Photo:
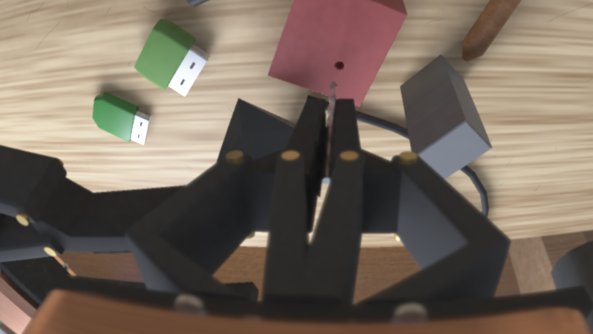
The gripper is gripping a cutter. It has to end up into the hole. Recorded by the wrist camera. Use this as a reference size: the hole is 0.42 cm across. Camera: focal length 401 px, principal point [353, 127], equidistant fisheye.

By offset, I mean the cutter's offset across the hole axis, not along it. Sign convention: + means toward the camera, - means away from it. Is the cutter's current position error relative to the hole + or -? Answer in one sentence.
The error is -.
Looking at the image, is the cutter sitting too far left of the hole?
Yes
